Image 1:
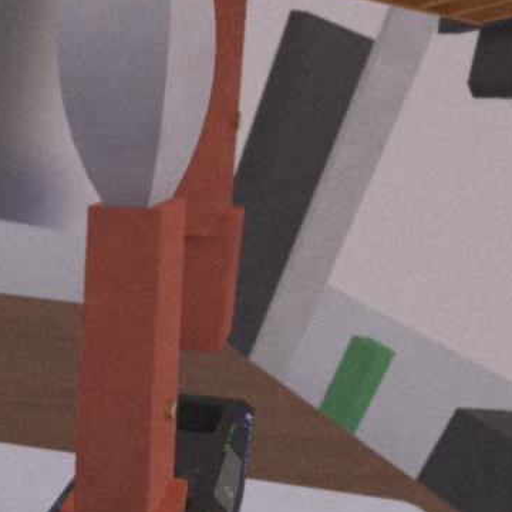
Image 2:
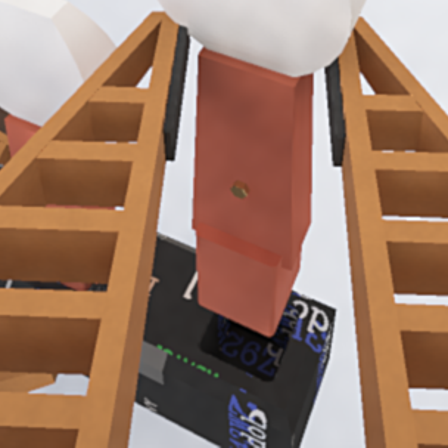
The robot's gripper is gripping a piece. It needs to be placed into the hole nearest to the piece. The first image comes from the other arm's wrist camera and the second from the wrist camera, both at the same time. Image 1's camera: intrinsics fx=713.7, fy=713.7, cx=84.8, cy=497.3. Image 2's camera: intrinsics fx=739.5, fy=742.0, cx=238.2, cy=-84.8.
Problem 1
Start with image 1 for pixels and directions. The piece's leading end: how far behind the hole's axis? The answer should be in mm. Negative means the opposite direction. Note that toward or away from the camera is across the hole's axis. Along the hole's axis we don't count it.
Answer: -0.2
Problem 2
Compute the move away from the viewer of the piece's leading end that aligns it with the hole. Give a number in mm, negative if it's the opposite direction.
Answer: 0.2
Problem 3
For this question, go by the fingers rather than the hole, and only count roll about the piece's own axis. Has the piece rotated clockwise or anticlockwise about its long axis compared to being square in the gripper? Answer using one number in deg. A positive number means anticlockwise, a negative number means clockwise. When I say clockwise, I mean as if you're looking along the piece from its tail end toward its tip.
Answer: -22
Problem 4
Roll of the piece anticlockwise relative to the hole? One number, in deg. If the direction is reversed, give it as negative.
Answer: 0
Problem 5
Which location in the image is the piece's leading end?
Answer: (184,338)
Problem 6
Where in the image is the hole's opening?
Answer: (178,413)
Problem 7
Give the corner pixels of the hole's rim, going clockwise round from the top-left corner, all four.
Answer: (146,395), (224,404), (213,433), (128,422)
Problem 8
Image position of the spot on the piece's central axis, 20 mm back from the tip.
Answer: (194,221)
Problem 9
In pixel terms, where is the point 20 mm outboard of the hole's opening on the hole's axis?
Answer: (186,308)
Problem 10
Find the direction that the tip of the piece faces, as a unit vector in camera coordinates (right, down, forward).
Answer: [-0.02, 0.89, 0.46]
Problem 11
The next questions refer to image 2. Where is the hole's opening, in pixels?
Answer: (250,327)
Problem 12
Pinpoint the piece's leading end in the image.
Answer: (250,286)
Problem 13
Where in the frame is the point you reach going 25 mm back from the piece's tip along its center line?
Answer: (252,203)
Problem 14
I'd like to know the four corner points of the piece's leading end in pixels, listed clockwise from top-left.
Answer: (231,240), (299,268), (271,337), (199,304)
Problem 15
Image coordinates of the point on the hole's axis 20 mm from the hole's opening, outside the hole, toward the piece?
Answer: (251,269)
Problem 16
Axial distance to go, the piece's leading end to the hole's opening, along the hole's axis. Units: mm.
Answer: 14.7 mm
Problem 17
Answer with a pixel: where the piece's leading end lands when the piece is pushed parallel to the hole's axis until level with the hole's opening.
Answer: (249,327)
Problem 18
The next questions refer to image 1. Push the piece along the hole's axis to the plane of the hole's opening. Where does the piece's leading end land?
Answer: (178,413)
